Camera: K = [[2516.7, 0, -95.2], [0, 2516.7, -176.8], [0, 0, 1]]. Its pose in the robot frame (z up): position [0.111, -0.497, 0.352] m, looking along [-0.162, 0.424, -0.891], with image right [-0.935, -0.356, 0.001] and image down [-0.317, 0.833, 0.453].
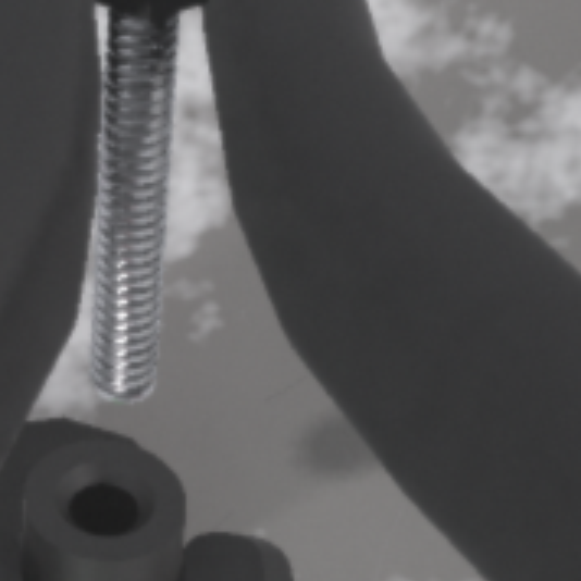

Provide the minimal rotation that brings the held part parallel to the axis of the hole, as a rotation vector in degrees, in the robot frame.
[-1, 0, 0]

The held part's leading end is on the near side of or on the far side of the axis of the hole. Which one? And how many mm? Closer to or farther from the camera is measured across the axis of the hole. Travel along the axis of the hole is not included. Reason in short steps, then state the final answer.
Tip at (122, 381), hole at (104, 498)
Gap along the axis ≈ 9.9 mm
Pushed straight in, it lands at (114, 504)
Its miss has a component of 4.4 px to the near side
Scale that way ≈ 12.39 px/mm
Offset = 4.4 / 12.39 = 0.4 mm
So: near side, 0.4 mm

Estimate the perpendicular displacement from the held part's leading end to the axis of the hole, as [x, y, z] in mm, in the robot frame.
[0.5, 0.2, -0.4]

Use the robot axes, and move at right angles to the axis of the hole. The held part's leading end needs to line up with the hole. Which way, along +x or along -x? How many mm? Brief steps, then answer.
Move right ≈ -0.6 mm, along [-0.93, -0.34, 0.11]
Move to the far side ≈ 0.4 mm, along [-0.08, -0.11, -0.99]
x: -0.6 × -0.93 + 0.4 × -0.08 = 0.5 mm
So: +x, 0.5 mm

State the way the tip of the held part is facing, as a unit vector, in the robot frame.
[-0.36, 0.93, -0.06]

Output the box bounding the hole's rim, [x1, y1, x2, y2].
[69, 473, 140, 525]

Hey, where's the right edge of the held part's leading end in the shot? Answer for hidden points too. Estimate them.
(155, 384)

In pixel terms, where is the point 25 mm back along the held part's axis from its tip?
(142, 28)

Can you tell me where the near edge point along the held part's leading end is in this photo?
(120, 405)

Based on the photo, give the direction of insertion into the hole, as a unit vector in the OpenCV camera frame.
[0.00, 0.86, 0.52]

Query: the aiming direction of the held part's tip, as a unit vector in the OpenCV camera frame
[0.00, 0.86, 0.51]

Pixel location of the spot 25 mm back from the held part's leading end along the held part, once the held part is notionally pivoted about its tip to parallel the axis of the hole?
(143, 31)

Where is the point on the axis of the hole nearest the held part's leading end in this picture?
(112, 376)
